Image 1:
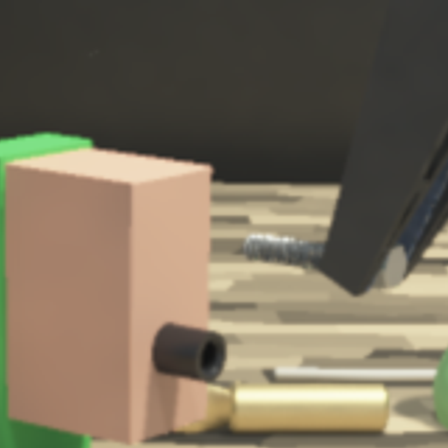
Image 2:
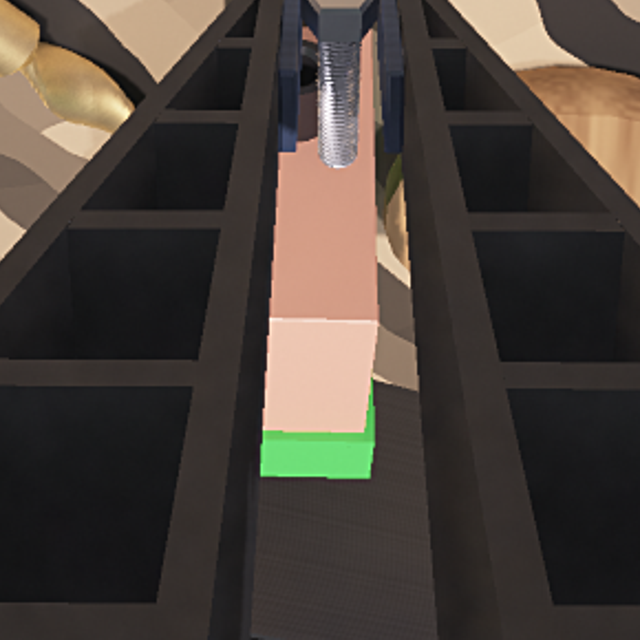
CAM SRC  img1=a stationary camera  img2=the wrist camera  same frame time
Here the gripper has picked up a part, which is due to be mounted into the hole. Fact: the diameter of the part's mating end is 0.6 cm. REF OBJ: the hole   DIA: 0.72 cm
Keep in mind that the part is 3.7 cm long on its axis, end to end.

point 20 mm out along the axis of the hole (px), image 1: (283, 371)
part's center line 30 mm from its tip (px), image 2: (339, 18)
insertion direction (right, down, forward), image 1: [-0.83, -0.21, 0.51]

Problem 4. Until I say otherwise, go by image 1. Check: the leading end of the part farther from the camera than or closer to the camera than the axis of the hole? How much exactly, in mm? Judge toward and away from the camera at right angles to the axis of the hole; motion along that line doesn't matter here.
closer, 13 mm

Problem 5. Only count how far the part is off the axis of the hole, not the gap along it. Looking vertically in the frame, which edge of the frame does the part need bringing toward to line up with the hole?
The bottom edge
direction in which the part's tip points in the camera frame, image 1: [-0.85, -0.18, 0.49]
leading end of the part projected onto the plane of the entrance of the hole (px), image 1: (198, 239)

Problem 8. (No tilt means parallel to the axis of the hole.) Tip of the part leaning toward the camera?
Yes
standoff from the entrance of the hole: 14 mm
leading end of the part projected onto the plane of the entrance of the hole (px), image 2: (333, 208)
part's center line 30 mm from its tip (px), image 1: (368, 263)
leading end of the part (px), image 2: (337, 152)
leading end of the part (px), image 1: (250, 247)
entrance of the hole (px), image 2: (297, 66)
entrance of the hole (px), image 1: (211, 357)

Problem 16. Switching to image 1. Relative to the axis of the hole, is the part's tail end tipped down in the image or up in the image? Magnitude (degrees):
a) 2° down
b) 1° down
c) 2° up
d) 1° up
c
